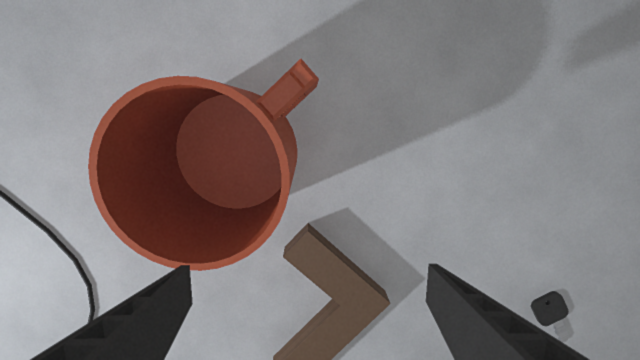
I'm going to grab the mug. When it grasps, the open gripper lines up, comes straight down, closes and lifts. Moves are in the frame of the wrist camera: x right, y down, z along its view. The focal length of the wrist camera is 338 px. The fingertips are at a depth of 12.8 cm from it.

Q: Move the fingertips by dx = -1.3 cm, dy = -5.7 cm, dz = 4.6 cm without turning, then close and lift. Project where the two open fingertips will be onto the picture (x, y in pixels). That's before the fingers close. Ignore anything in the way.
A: [200, 145] and [374, 146]

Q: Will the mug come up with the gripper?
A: Yes
